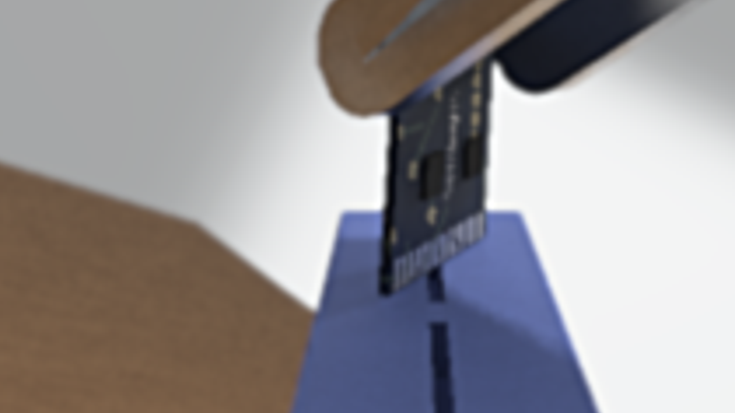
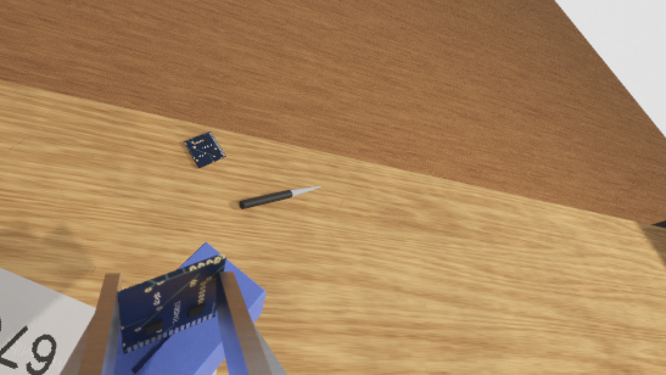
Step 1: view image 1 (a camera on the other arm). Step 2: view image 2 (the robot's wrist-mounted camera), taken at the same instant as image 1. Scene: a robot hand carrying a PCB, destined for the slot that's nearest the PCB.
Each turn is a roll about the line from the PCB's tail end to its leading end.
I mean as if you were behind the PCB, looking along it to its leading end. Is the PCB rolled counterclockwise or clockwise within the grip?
Counterclockwise
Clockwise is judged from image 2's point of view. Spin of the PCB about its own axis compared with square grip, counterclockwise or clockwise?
Counterclockwise
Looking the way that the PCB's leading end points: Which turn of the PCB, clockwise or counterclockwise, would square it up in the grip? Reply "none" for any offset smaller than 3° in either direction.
Clockwise
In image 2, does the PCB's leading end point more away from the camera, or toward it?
Away
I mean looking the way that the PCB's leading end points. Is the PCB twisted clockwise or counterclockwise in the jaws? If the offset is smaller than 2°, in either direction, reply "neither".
Counterclockwise
